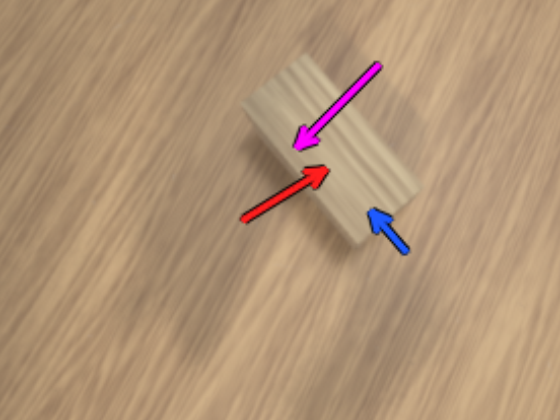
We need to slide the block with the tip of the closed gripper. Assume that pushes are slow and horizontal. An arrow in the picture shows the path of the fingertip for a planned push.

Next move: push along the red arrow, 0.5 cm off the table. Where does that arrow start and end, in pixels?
From (244, 219) to (324, 170)

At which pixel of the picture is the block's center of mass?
(331, 156)

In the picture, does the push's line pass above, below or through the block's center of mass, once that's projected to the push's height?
Through it

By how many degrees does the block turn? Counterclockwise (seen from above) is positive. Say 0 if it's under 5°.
0
